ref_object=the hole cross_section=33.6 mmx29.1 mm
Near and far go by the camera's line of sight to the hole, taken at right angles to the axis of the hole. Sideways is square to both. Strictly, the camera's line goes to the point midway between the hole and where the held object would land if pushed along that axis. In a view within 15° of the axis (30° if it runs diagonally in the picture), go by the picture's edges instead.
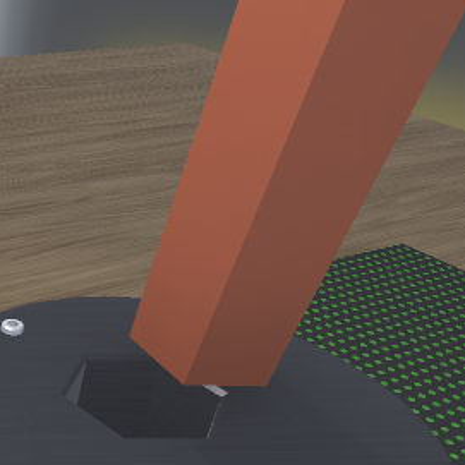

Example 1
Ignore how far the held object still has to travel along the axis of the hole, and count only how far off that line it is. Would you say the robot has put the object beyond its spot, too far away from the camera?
Yes

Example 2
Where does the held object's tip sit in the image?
(207,338)

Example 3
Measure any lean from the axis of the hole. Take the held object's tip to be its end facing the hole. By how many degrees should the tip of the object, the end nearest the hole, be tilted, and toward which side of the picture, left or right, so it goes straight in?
4° to the right

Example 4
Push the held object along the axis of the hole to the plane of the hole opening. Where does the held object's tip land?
(195,371)

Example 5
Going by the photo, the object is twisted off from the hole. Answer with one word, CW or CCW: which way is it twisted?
CW

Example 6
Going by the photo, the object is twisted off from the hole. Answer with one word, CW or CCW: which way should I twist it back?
CCW

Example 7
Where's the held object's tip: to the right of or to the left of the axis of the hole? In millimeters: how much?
8.7 mm right

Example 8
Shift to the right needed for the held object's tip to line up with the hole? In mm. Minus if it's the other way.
-8.7

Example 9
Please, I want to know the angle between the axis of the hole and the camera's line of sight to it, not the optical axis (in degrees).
59

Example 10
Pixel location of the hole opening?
(144,393)

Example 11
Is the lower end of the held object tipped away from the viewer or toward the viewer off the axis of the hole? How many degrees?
11° away

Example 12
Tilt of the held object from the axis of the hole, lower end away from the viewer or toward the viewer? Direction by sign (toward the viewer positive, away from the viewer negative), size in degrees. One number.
-11

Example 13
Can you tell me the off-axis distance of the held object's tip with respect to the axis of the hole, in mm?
16.1

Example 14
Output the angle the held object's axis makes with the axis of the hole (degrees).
11
